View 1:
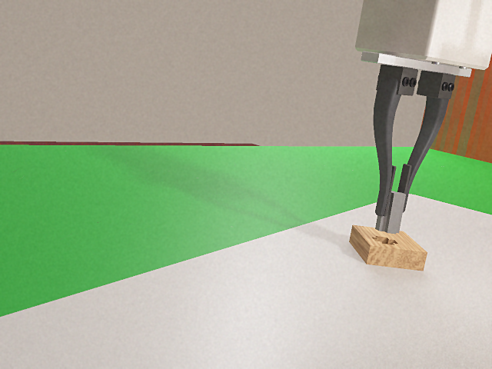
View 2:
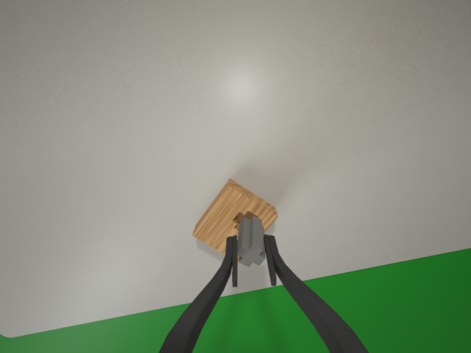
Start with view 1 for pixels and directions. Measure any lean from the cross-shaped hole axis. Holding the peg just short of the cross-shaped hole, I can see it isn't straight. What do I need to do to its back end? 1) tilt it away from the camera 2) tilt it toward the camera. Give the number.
2

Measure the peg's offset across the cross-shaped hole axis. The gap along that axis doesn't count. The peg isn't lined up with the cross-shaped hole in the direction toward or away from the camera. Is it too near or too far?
Too near

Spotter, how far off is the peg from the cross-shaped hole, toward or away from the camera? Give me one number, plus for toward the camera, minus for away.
+5 mm

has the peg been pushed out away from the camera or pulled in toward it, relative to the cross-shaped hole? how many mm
pulled in toward the camera, 5 mm
